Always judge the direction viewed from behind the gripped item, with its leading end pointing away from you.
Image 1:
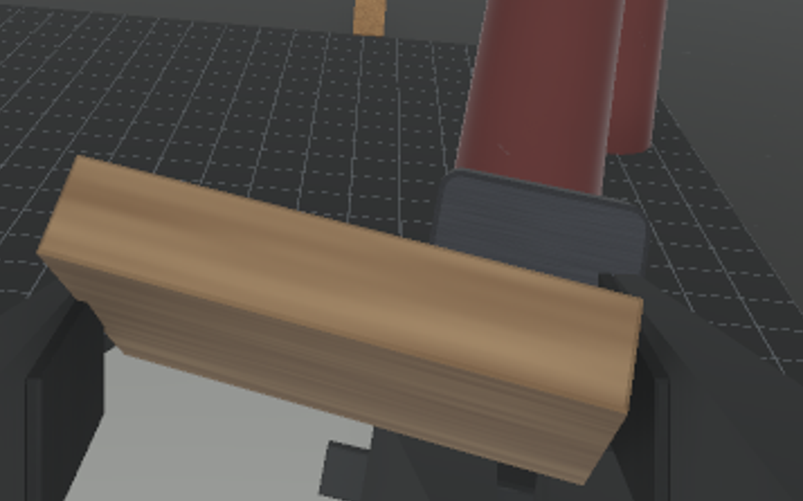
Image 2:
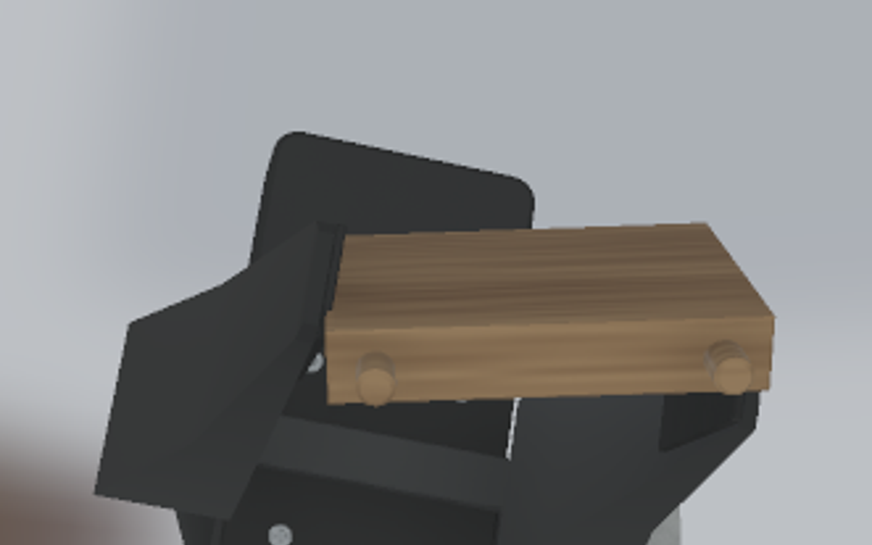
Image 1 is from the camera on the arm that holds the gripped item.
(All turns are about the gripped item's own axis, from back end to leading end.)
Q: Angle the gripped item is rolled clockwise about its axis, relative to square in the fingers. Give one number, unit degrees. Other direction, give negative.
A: +15
